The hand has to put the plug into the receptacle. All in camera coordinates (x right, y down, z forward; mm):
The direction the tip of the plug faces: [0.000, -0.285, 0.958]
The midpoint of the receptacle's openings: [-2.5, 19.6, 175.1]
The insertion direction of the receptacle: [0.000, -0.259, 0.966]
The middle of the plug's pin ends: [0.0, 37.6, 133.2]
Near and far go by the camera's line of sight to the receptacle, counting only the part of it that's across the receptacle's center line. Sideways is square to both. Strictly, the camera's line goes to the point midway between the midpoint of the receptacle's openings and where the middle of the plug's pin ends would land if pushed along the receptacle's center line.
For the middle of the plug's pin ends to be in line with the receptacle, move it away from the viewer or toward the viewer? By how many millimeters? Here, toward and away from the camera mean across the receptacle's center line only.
toward, 6.4 mm

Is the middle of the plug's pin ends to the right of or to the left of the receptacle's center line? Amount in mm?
right, 2.6 mm

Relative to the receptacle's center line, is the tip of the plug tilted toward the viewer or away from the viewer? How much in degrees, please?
toward, 1.6°
